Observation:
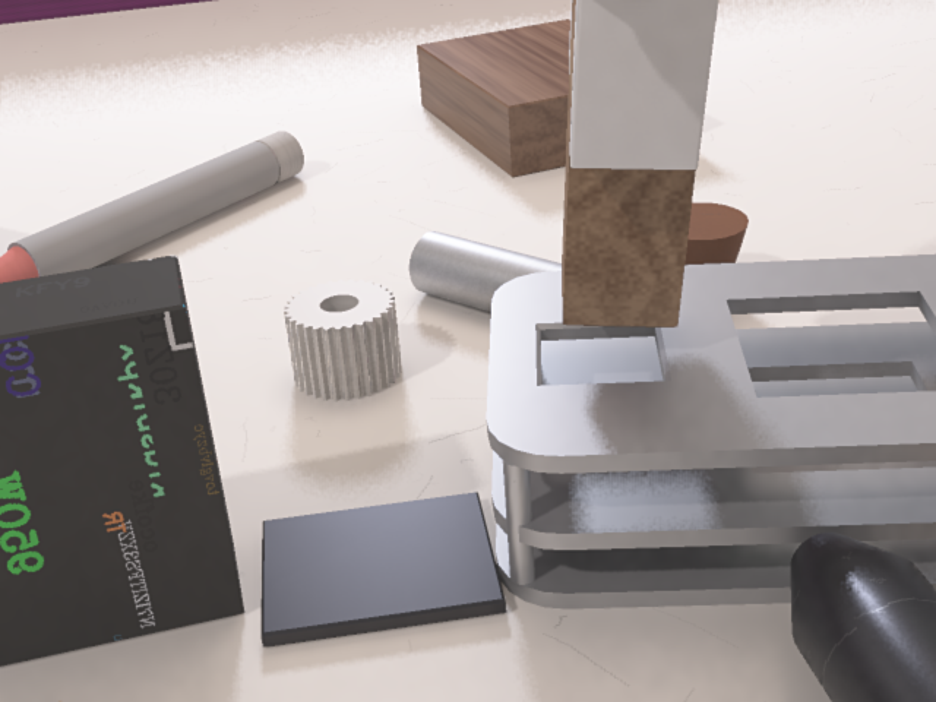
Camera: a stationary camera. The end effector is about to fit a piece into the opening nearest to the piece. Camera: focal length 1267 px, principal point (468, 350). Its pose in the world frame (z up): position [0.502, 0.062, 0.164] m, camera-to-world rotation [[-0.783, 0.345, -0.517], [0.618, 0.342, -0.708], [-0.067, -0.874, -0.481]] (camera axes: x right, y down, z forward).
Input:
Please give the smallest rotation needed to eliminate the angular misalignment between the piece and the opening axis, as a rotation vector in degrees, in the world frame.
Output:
[10, -4, 0]

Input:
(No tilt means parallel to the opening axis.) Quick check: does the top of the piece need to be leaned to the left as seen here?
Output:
Yes.

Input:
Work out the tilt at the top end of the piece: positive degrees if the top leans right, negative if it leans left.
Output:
+3.9°

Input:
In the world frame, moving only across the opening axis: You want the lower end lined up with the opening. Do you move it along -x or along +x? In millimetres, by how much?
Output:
+x, 7 mm

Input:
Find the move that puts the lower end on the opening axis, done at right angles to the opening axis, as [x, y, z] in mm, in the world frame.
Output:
[7.3, 2.3, 0.0]

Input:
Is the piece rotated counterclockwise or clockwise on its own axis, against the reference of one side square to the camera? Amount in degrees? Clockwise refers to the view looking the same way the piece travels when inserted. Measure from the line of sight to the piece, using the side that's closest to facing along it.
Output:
counterclockwise, 4.6 deg

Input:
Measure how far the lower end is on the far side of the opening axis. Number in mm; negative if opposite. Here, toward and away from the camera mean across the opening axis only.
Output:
7

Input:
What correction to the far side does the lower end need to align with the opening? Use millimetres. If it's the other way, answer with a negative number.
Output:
-7

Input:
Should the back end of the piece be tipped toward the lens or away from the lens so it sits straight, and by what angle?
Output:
Away from the lens, 9.6°
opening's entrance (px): (600, 350)
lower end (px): (617, 296)
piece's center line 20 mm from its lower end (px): (623, 214)
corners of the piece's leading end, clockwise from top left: (567, 266), (664, 268), (670, 327), (567, 325)
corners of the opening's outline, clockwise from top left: (540, 325), (654, 320), (666, 378), (541, 383)
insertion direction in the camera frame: [0.07, 0.87, 0.48]
